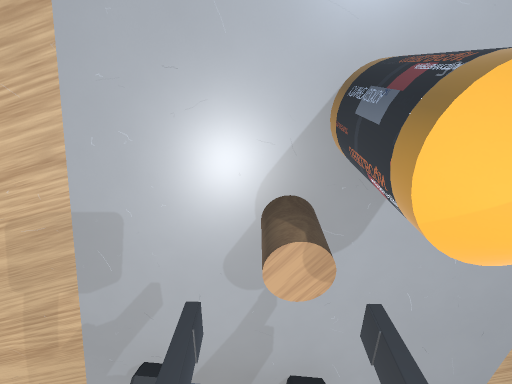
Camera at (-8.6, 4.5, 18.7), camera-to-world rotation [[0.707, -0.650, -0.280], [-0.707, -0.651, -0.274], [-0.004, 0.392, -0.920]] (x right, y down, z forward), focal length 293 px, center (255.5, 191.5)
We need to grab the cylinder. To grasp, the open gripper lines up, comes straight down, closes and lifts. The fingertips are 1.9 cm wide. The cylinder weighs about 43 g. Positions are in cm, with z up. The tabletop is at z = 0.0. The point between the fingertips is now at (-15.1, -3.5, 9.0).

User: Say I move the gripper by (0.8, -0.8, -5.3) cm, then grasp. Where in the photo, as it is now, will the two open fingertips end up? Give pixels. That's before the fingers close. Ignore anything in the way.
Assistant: (236, 249) and (353, 250)

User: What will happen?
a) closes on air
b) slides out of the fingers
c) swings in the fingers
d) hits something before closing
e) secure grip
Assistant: e
